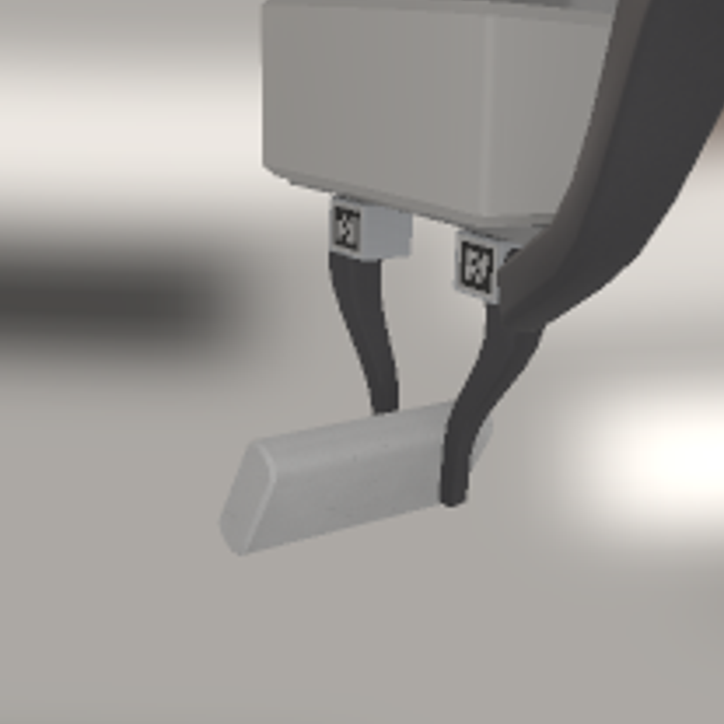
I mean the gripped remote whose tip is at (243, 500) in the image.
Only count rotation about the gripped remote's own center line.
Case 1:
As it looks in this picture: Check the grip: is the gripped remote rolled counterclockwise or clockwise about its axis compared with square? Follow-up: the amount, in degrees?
clockwise, 27°
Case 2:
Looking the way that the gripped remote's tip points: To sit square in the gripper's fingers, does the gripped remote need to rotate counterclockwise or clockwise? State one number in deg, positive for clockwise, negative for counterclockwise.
+27
